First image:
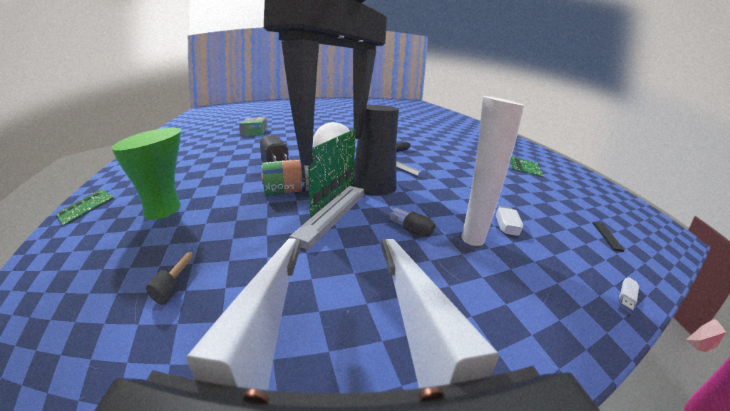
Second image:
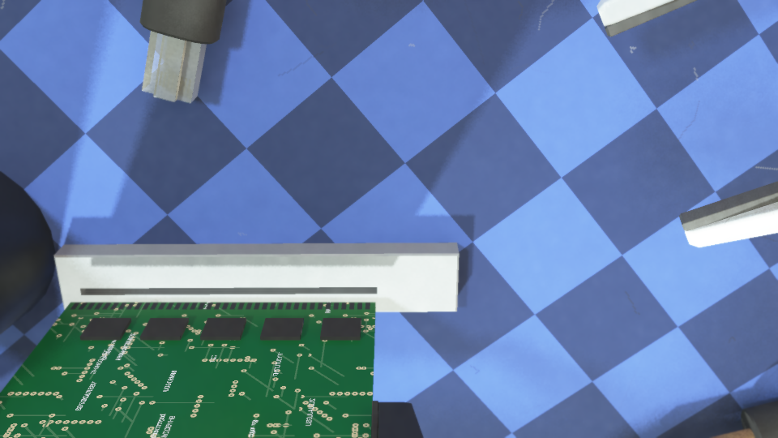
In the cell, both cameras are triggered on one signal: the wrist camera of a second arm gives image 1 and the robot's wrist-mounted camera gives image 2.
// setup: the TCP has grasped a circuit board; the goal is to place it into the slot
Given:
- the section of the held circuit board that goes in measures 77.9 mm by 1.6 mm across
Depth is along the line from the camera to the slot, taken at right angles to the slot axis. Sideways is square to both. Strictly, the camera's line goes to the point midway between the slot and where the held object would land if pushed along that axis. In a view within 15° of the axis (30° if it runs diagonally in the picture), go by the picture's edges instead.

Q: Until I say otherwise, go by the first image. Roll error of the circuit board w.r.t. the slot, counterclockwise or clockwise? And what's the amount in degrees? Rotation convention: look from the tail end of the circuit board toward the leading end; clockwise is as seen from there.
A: 0 degrees
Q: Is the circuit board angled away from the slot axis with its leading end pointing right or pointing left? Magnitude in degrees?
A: 0 degrees
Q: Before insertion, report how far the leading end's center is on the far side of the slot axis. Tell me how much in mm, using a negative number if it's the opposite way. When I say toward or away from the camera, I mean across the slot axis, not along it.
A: 0
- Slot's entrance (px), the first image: (334, 204)
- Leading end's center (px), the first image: (334, 197)
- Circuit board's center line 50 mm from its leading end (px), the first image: (335, 143)
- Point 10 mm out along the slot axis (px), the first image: (334, 194)
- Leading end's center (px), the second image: (223, 304)
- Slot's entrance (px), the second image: (228, 291)
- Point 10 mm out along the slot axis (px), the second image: (221, 309)
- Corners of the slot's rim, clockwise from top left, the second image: (85, 288), (372, 287), (372, 293), (86, 295)
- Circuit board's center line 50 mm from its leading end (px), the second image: (173, 428)
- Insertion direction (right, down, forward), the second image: [0.00, -0.39, 0.92]
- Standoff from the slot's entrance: 7 mm
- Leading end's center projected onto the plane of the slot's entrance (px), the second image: (228, 291)
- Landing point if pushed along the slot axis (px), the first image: (334, 204)
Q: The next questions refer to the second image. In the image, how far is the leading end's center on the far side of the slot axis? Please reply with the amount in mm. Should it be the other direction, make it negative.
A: 0
